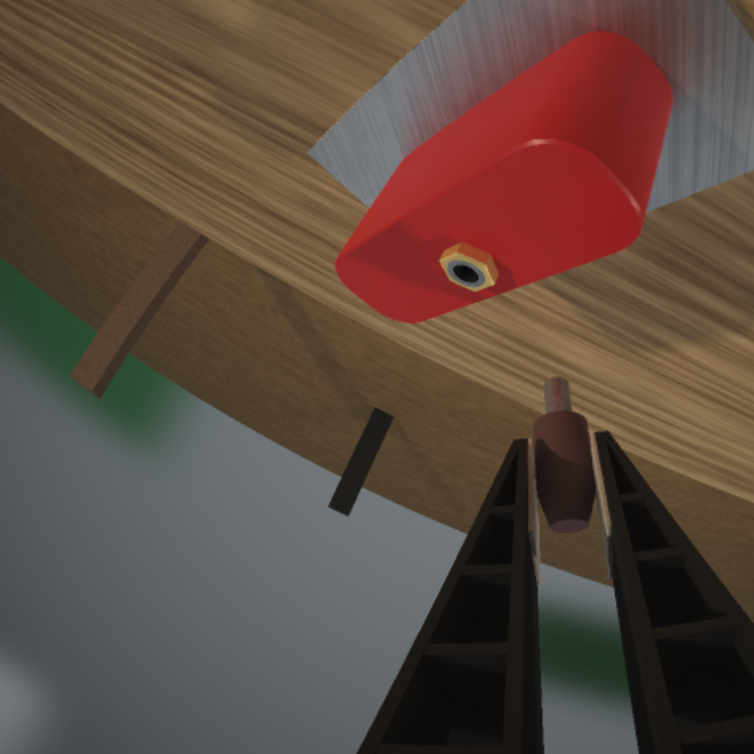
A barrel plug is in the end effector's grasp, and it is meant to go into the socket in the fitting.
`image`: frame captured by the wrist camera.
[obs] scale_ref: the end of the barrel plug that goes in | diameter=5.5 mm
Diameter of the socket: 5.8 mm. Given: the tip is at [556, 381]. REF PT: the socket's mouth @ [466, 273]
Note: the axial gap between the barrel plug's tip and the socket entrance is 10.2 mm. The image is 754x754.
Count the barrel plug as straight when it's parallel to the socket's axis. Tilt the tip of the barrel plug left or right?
Right

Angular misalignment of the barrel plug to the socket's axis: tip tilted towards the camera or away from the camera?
Away

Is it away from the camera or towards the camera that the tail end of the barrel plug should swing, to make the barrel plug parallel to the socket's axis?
Away

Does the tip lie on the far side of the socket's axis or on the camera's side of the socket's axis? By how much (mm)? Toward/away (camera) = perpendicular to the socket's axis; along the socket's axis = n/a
Far side, 10.7 mm
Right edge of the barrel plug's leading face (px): [564, 382]
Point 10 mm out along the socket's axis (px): [447, 311]
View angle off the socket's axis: 56.8°
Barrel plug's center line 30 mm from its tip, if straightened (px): [512, 510]
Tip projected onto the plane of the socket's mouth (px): [568, 343]
